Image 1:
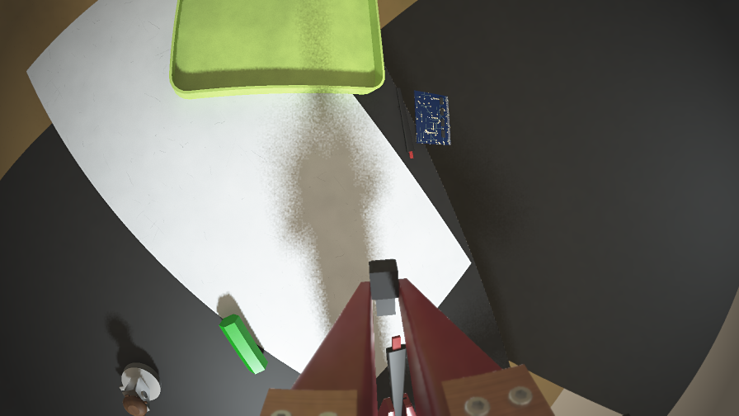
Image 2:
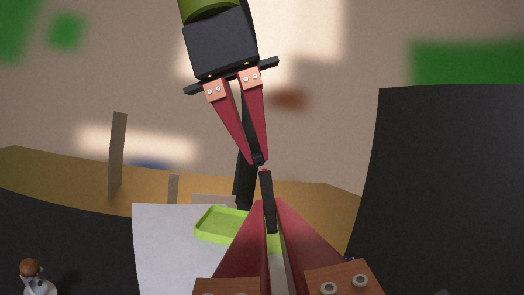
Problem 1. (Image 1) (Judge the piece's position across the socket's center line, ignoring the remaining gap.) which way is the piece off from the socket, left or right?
right
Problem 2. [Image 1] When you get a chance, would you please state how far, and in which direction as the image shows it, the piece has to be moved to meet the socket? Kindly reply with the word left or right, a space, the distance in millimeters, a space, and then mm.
left 3.8 mm
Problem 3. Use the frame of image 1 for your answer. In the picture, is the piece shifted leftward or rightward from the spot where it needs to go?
It's shifted rightward.
